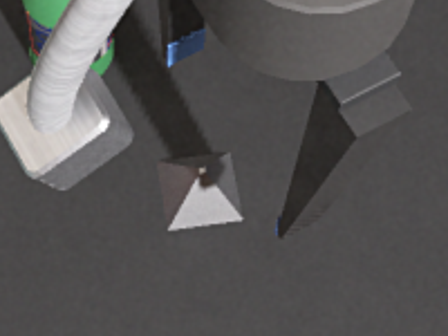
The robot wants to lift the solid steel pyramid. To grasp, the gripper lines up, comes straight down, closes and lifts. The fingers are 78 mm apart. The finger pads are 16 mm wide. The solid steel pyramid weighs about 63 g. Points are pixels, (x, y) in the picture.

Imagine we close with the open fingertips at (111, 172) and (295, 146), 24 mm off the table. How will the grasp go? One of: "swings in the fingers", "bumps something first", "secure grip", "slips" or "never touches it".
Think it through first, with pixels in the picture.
Way in: clear.
Between the pads: nothing. They close 3 mm short of it.
Answer: never touches it
